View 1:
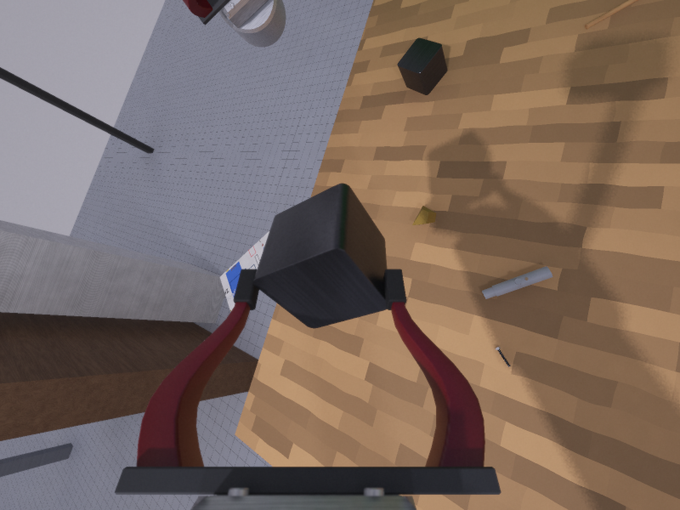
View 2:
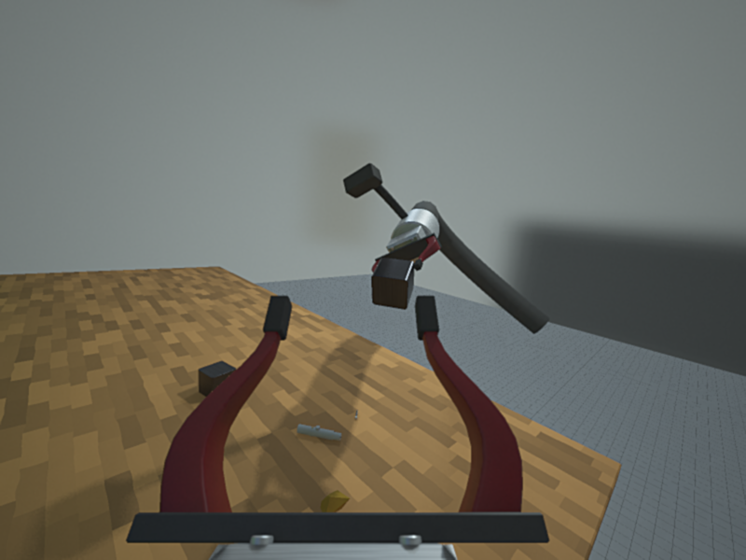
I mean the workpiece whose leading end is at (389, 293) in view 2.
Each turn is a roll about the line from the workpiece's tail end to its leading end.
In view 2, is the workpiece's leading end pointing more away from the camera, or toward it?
toward
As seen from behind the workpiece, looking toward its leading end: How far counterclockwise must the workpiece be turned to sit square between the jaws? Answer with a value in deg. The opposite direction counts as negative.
-31.3
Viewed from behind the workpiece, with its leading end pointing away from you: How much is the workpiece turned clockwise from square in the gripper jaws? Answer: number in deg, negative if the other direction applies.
-31.3
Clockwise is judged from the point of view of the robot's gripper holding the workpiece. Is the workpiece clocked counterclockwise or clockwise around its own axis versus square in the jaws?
counterclockwise
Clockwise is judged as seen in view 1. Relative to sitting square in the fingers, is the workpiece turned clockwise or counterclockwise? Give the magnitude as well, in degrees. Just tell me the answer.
counterclockwise, 31.3°
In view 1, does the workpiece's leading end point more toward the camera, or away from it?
away
